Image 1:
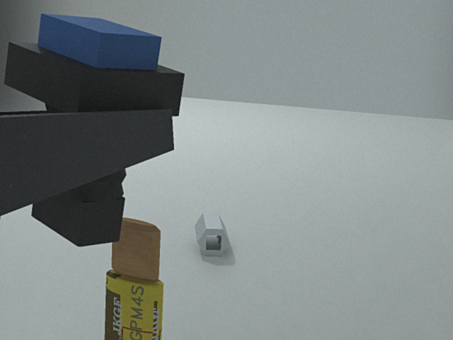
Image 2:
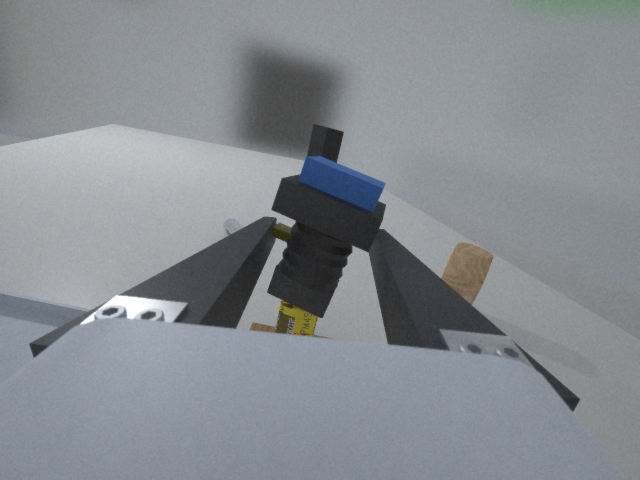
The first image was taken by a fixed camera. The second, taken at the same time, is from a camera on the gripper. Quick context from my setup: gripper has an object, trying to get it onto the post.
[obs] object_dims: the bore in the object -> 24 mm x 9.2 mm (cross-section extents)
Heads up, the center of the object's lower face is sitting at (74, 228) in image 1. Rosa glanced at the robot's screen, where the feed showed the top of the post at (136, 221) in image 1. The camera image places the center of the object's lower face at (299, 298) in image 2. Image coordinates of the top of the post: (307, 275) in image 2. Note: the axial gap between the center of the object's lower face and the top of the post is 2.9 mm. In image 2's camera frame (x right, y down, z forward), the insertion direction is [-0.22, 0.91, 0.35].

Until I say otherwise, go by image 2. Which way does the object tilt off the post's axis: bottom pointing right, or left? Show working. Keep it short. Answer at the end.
Bottom at (299, 298)
50 mm back along its center line: (331, 216)
If it were straight, that would be at (318, 212)
The difference has a component of 13.2 px right
At about 2.03 px/mm, that's 13.2 / 2.03 = 6.5 mm
Its upper end leans asin(6.5 / 50) = 7° that way, so its bottom points left
So: Left
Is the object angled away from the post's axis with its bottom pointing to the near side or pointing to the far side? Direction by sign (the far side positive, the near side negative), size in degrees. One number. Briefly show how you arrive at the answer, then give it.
If it were straight, the object would be seen about 57° from end-on
It's seen about 58° from end-on
Its upper end leans 58 - 57 = 1° to the far side, so its bottom points to the near side
So: -1
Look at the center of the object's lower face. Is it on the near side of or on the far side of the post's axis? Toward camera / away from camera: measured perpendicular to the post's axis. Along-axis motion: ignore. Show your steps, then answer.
Image 2: bottom at (299, 298), post at (307, 275)
Image 1: bottom at (74, 228), post at (136, 221)
Let g be the gap along the axis, d the offset away from image 2's camera, and s the offset to the right in image 2
s ≈ -1.8 mm
In image 2 it looks -12.8 mm out along the axis: 0.88 g + 0.48 d = -12.8
In image 1 it looks -22.2 mm across the axis (right is positive): 0.65 d + 0.76 s = -22.2
Solving: g = 2.9 mm, d = -32.0 mm
So: Near side
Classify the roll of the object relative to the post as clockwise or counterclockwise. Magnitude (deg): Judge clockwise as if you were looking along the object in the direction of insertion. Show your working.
Across its bottom, its midline runs from (272, 285) to (326, 310)
Matched to the post, that would run from (270, 288) to (326, 307)
So it's rolled about 13° clockwise
So: Clockwise, 13°
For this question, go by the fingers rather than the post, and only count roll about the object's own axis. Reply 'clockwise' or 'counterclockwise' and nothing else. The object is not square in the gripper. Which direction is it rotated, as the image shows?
clockwise
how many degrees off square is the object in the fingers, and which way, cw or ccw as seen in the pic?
12° cw
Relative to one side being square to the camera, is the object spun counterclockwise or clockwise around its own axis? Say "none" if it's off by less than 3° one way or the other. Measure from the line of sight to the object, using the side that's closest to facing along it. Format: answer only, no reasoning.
Clockwise
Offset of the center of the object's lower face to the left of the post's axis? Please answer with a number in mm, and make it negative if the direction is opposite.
1.8
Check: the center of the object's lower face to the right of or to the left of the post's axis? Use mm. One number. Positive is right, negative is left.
-1.8
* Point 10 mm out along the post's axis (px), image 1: (137, 196)
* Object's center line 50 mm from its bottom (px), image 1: (91, 93)
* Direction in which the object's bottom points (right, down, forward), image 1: [-0.17, 0.95, 0.25]
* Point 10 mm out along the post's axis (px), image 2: (310, 262)
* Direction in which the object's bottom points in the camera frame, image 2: [-0.35, 0.88, 0.33]
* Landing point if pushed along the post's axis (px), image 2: (298, 302)
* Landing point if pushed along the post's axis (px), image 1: (74, 236)
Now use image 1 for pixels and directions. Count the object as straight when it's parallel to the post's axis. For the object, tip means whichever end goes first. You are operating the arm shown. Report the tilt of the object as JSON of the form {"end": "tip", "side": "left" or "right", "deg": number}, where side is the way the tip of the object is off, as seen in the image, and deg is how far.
{"end": "tip", "side": "left", "deg": 6}
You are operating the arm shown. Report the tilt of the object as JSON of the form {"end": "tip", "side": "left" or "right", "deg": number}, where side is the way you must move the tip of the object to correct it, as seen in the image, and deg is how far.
{"end": "tip", "side": "right", "deg": 6}
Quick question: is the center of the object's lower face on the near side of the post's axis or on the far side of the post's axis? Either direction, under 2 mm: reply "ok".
Near side
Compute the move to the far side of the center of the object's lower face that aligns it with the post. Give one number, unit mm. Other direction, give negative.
22.2
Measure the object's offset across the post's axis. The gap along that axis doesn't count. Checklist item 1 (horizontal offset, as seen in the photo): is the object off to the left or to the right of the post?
Left
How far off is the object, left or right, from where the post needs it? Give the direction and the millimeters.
23.0 mm left
